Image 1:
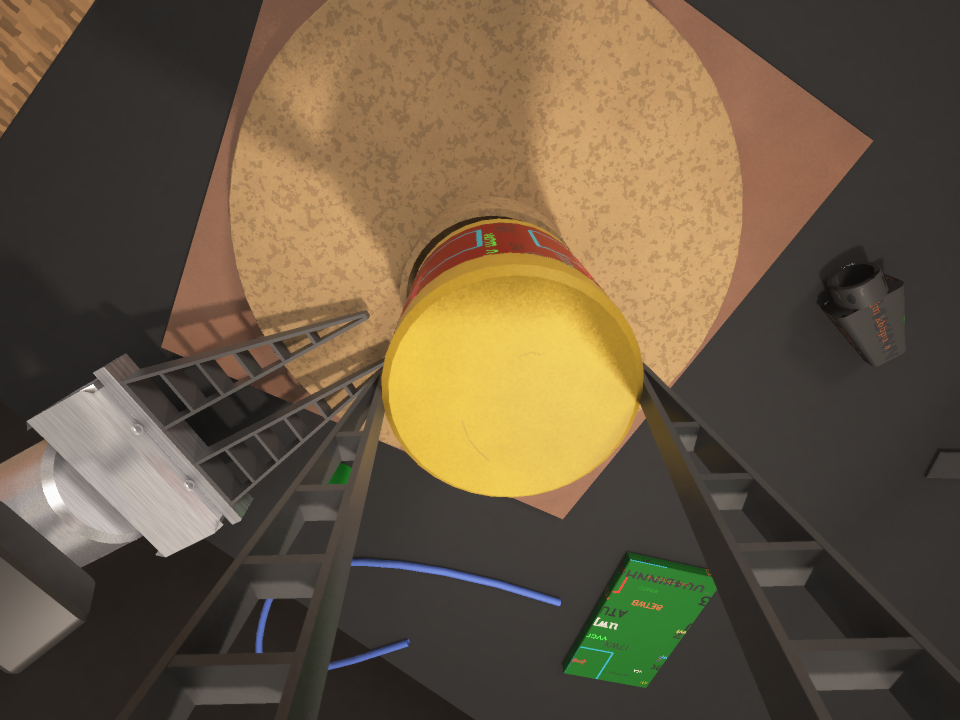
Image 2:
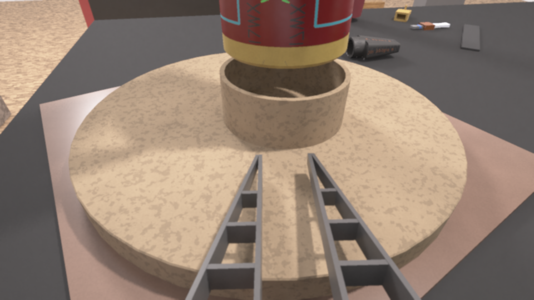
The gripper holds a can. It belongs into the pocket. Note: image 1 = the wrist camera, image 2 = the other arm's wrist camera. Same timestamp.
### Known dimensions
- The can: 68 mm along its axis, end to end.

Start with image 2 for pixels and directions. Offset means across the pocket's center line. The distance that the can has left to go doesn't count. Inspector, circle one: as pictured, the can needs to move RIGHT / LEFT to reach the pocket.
Right
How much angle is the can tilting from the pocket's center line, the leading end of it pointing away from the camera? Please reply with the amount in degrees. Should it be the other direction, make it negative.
-1
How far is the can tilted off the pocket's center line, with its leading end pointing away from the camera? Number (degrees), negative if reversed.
-1
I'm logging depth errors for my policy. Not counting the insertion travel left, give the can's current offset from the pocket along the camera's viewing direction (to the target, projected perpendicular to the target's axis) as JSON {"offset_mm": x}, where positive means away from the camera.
{"offset_mm": 3}
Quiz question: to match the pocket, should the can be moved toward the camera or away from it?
Toward it
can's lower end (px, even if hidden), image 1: (499, 308)
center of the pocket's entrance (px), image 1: (491, 302)
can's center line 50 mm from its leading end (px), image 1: (508, 365)
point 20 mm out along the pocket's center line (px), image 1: (492, 322)
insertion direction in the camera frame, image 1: [0.00, -0.44, 0.90]
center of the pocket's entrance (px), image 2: (284, 69)
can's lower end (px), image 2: (284, 47)
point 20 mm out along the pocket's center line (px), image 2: (286, 32)
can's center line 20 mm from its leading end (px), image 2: (285, 7)
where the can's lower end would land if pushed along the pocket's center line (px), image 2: (283, 67)
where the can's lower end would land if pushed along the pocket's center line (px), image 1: (498, 298)
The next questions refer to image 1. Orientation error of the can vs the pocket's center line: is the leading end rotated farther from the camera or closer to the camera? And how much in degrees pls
farther, 2°
